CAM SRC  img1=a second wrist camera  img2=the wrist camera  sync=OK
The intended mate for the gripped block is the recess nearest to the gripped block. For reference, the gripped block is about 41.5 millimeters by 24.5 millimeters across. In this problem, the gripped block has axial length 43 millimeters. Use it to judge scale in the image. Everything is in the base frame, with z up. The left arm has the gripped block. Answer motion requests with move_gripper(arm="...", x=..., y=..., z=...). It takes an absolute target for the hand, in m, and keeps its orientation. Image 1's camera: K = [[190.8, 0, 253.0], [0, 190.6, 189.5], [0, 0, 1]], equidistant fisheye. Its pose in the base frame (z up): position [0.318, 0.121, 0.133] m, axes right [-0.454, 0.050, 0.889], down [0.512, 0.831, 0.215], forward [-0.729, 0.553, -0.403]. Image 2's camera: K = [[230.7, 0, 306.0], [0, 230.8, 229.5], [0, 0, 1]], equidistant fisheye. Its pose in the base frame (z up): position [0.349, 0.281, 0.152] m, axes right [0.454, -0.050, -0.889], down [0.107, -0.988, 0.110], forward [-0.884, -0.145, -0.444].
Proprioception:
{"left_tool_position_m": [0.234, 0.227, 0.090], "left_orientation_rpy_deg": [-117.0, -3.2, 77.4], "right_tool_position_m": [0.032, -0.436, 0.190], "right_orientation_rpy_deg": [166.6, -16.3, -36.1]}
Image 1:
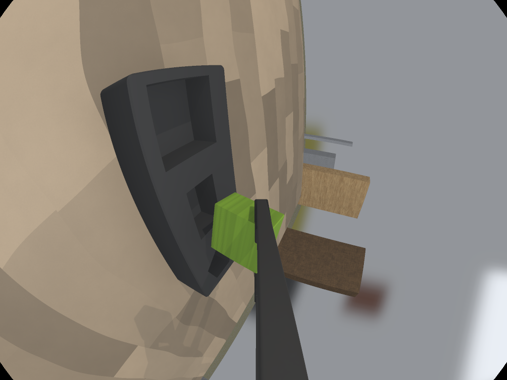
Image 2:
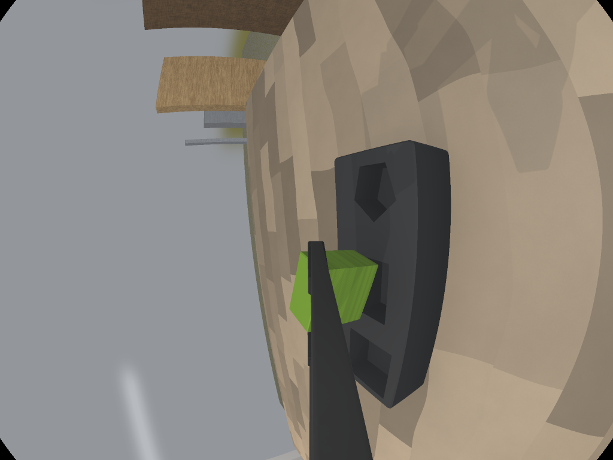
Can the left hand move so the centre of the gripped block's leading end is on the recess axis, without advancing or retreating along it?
move_gripper(arm="left", x=0.234, y=0.219, z=0.090)
